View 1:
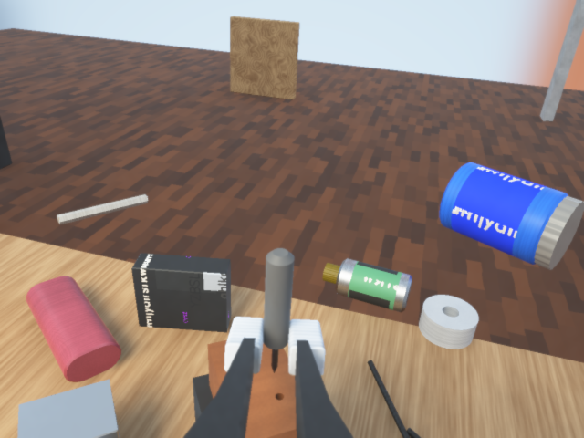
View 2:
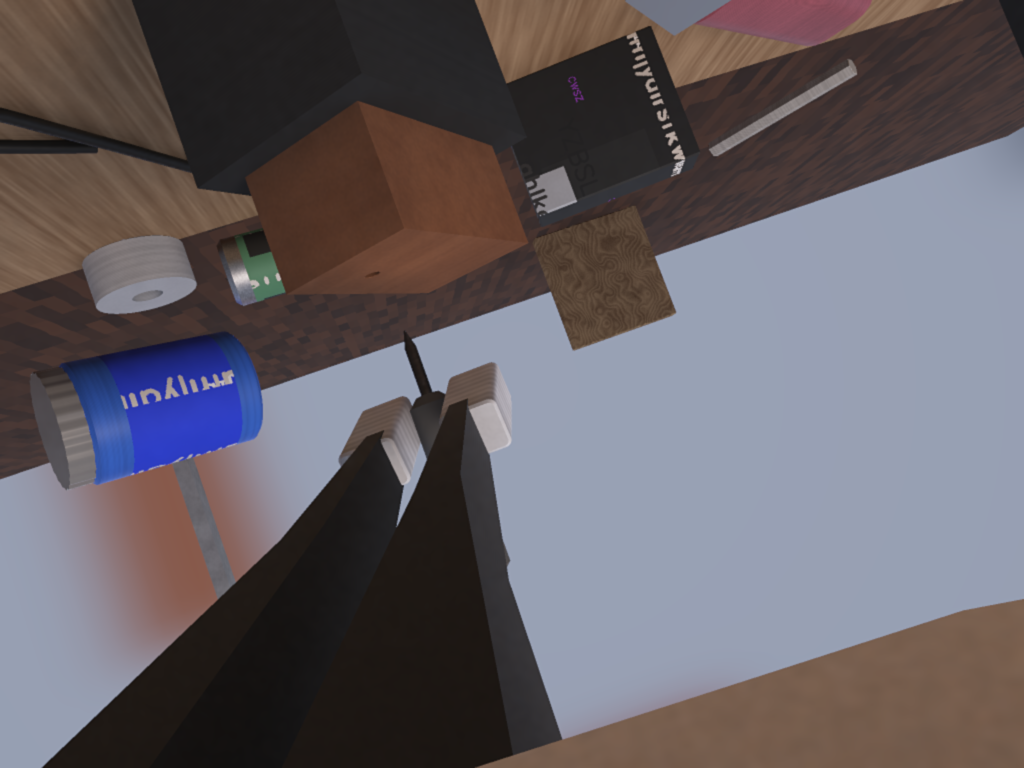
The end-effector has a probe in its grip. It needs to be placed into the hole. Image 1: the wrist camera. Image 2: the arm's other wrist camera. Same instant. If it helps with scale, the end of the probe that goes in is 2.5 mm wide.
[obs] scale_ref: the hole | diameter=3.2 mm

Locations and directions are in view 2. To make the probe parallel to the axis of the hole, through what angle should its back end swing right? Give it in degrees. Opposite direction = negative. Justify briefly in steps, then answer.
Tip at (404, 330)
10 mm back along its center line: (420, 376)
If it were straight, that would be at (420, 376)
The difference has a component of 0.2 px left
At about 4.95 px/mm, that's 0.2 / 4.95 = 0.0 mm
Its back end leans asin(0.0 / 10) = 0° that way
So: 0

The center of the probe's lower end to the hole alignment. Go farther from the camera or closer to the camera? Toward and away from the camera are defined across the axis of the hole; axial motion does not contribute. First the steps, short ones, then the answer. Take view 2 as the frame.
View 2: tip at (404, 330), hole at (372, 275)
View 1: tip at (274, 372), hole at (279, 396)
Let g be the gap along the axis, d the offset away from view 2's camera, and s the offset to the right in view 2
s ≈ 2.3 mm
In view 2 it looks 12.6 mm out along the axis: 0.97 g + 0.25 d = 12.6
In view 1 it looks 8.0 mm out along the axis: 0.65 g + 0.75 d + 0.15 s = 8.0
Solving: g = 13.3 mm, d = -1.4 mm
So: farther
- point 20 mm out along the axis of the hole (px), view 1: (281, 358)
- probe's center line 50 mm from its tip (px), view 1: (280, 260)
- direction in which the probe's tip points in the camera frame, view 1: [-0.06, 0.87, 0.49]
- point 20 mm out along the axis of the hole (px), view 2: (404, 365)
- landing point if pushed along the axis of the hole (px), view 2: (382, 269)
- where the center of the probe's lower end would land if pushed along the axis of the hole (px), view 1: (272, 397)

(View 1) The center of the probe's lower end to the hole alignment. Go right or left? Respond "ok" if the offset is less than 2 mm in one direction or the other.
right

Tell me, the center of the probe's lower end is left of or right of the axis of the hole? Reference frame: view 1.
left

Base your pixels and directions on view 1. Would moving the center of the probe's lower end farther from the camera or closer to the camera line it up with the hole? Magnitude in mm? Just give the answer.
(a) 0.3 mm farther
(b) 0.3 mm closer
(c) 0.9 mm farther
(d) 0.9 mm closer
c
